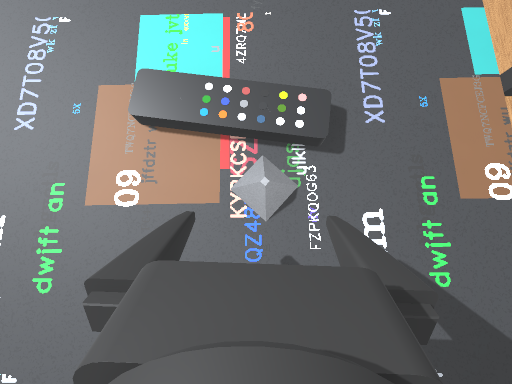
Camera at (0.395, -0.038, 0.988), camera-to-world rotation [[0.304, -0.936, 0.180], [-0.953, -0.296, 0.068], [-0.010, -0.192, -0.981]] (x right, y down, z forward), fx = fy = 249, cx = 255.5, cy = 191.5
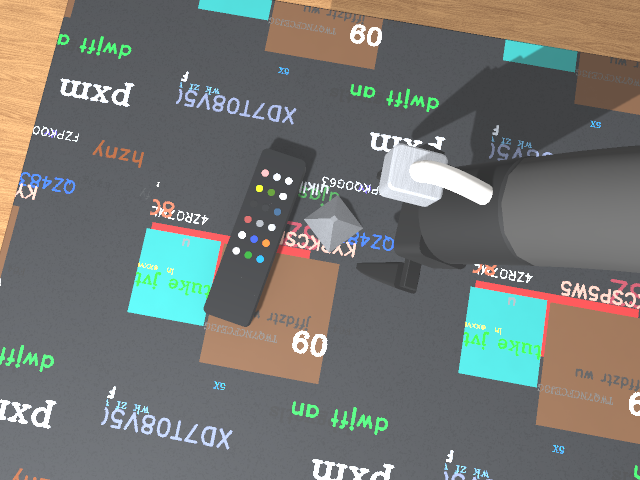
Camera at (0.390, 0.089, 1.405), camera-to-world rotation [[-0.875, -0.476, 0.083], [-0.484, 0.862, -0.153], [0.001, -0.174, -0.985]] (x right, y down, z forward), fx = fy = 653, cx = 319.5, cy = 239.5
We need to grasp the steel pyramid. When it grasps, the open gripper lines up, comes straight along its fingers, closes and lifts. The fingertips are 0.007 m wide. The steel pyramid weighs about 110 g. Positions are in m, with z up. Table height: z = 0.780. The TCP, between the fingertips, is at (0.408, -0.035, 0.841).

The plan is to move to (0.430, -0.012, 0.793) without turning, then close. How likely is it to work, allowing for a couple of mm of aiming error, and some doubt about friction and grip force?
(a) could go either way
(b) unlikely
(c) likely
b

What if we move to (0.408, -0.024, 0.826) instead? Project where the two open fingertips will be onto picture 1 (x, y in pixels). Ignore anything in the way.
(185, 213) and (304, 216)

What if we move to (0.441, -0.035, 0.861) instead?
(206, 153) and (352, 157)

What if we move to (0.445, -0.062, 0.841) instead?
(257, 172) and (385, 176)

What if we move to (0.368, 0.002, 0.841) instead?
(110, 262) and (245, 267)

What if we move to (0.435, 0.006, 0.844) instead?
(147, 153) and (274, 157)
